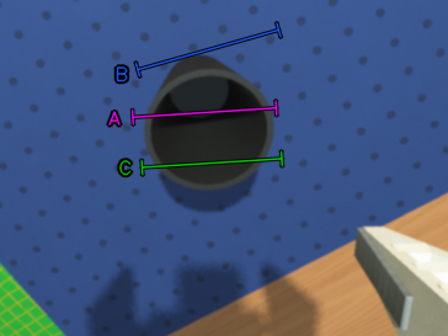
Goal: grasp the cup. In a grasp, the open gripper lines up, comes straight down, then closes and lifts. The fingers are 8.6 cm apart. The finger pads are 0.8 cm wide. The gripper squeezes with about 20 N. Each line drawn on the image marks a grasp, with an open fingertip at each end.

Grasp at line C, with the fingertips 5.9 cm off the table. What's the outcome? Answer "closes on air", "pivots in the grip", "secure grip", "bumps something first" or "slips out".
slips out
